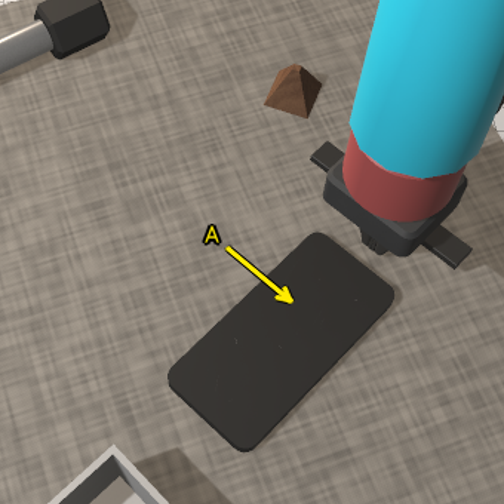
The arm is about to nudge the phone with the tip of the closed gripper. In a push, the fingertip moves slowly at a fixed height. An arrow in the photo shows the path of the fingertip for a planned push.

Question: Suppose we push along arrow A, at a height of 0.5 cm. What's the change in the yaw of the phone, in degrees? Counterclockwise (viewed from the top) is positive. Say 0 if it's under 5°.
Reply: -17
